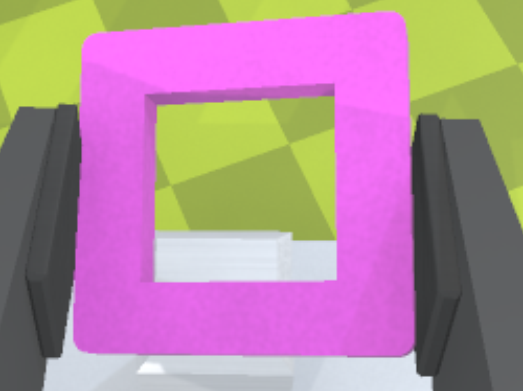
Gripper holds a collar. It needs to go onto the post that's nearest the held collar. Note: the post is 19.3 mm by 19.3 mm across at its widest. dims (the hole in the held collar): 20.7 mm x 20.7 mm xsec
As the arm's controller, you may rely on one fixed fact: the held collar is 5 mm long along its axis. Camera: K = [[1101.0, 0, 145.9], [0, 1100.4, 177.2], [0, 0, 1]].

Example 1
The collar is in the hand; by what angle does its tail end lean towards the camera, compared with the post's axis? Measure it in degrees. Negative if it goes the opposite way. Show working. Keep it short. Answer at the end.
Bottom at (245, 191)
10 mm back along its center line: (226, 174)
If it were straight, that would be at (247, 147)
The difference has a component of 23.9 px towards the camera
At about 8.68 px/mm, that's 23.9 / 8.68 = 2.8 mm
Its tail end leans asin(2.8 / 10) = 16° that way, so its bottom points away from the camera
Final answer: 16
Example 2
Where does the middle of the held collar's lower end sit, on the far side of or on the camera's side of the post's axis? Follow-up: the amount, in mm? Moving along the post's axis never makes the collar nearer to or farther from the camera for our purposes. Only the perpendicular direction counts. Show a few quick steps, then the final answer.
Bottom at (245, 191), post at (215, 294)
Gap along the axis ≈ 20.9 mm
Pushed straight on, it lands at (243, 266)
Its miss has a component of 28.2 px away from the camera
Scale that way ≈ 7.39 px/mm
Offset = 28.2 / 7.39 = 3.8 mm
Final answer: far side, 3.8 mm
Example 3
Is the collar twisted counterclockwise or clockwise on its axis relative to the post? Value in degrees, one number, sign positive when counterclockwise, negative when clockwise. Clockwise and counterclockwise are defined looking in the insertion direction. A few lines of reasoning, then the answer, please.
Across its bottom, its midline runs from (245, 356) to (246, 36)
Matched to the post, that would run from (250, 356) to (241, 37)
So it's rolled about 2° clockwise
Final answer: -2
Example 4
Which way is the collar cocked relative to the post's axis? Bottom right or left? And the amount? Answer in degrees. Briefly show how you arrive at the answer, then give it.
Bottom at (245, 191)
10 mm back along its center line: (226, 174)
If it were straight, that would be at (247, 147)
The difference has a component of 20.3 px left
At about 9.9 px/mm, that's 20.3 / 9.9 = 2.1 mm
Its tail end leans asin(2.1 / 10) = 12° that way, so its bottom points right
Final answer: right, 12°
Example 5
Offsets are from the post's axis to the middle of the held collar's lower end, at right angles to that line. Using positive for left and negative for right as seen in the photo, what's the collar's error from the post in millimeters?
-3.5 mm
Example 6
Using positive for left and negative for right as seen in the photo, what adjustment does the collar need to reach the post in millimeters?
+3.5 mm
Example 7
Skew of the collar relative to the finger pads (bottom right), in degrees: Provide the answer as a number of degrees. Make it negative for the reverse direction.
12
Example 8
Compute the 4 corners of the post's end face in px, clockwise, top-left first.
(156, 238), (276, 239), (278, 354), (152, 352)
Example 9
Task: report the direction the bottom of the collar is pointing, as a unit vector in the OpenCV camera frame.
[0.28, 0.19, 0.94]
